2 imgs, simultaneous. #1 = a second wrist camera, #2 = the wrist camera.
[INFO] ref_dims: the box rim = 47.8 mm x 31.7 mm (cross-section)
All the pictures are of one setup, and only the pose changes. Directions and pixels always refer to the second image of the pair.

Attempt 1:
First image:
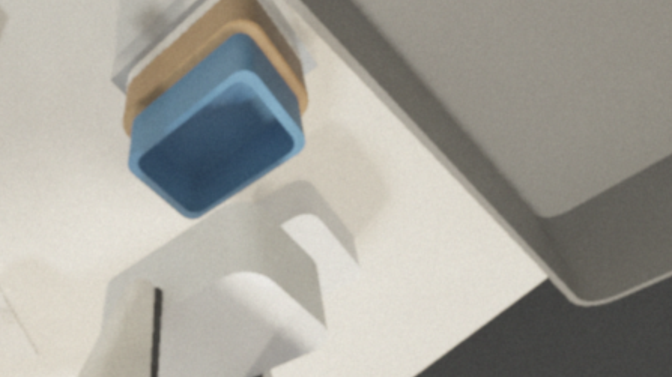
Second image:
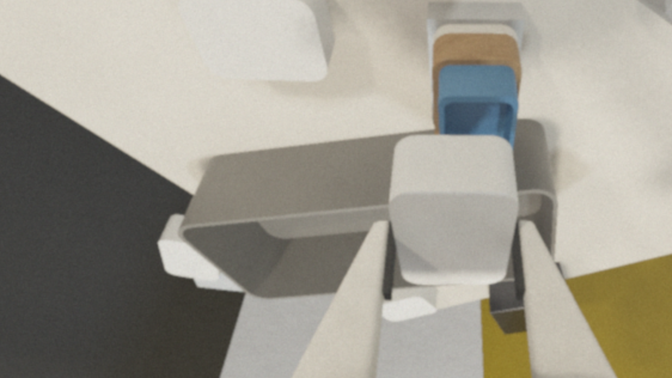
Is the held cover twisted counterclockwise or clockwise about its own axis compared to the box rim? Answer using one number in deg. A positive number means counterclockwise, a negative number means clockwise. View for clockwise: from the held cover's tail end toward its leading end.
0
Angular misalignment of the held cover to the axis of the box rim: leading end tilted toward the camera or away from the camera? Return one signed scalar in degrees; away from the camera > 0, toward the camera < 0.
0
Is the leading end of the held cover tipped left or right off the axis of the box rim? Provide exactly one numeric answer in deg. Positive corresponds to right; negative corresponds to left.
0
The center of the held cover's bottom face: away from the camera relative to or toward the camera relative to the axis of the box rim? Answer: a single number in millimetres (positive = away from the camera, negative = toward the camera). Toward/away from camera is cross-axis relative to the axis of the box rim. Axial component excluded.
-11.2
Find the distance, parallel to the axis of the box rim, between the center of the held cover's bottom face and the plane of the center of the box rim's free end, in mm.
36.8 mm

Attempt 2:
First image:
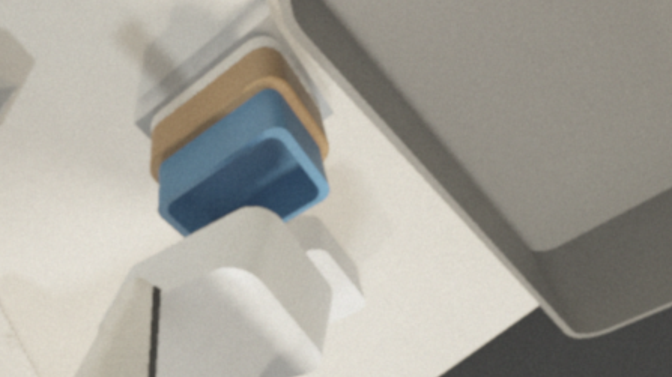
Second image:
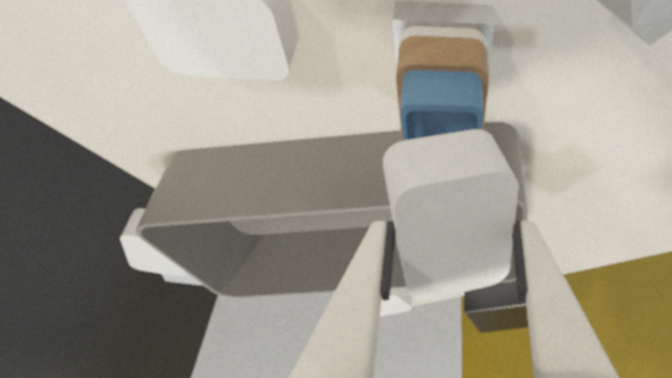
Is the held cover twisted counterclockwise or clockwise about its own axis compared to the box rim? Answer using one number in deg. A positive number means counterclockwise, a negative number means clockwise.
+2
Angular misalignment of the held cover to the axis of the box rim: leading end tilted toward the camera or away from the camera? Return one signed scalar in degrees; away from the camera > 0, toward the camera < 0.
+11
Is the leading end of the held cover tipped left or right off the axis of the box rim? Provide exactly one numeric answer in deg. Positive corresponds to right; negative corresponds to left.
-14
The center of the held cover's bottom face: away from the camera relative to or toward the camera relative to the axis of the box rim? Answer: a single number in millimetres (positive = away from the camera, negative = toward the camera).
-7.8
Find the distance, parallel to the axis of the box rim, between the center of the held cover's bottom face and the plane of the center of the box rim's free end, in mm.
31.1 mm

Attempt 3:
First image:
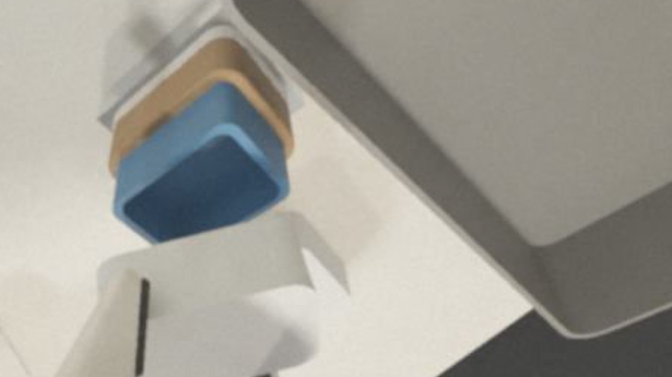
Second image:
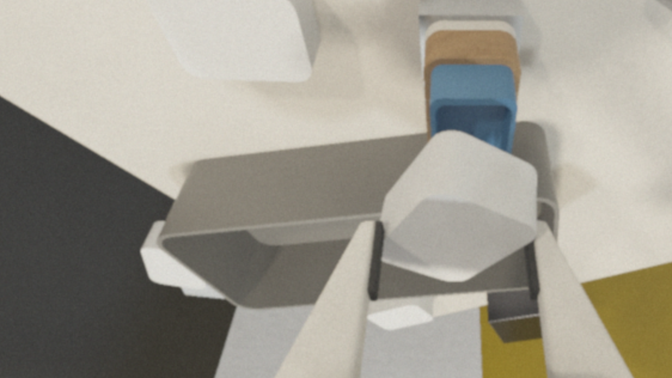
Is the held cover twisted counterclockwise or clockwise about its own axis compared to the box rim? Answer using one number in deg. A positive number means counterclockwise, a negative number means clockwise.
-29
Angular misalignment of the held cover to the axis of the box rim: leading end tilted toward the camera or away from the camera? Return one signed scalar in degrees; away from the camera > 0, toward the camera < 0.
-6
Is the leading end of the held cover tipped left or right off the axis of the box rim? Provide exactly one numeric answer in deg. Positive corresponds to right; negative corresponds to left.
+6
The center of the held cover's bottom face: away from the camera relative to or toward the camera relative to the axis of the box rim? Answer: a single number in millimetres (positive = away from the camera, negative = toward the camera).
-4.4
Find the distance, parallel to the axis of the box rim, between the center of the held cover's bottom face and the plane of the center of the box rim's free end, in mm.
24.7 mm

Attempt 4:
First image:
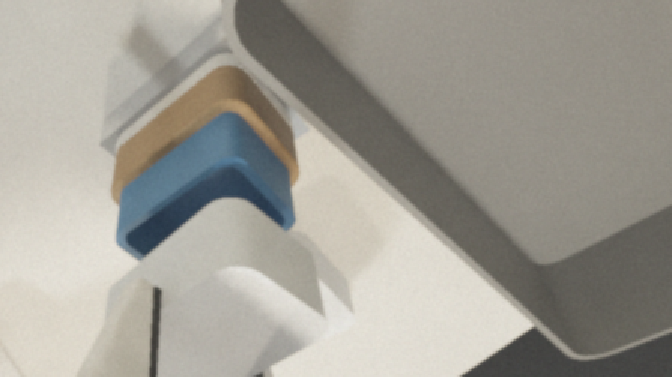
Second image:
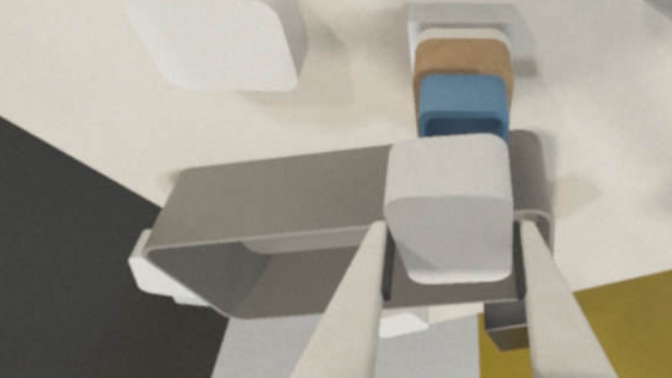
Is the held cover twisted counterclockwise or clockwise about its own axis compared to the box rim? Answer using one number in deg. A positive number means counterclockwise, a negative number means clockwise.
+6
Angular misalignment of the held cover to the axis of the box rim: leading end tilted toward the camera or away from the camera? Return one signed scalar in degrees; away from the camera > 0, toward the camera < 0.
-2
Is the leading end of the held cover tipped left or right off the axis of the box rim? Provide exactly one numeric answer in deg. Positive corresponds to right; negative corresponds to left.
0
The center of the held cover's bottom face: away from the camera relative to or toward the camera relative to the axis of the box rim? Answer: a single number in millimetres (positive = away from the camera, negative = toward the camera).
-1.6
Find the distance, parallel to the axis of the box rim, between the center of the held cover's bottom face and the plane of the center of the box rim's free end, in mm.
16.1 mm
